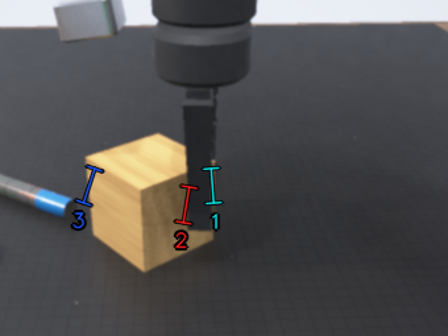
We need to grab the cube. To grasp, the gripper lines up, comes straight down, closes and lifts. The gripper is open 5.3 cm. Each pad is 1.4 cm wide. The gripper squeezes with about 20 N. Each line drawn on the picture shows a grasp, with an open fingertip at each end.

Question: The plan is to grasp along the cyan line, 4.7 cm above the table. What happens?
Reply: It slips out as the fingers close.
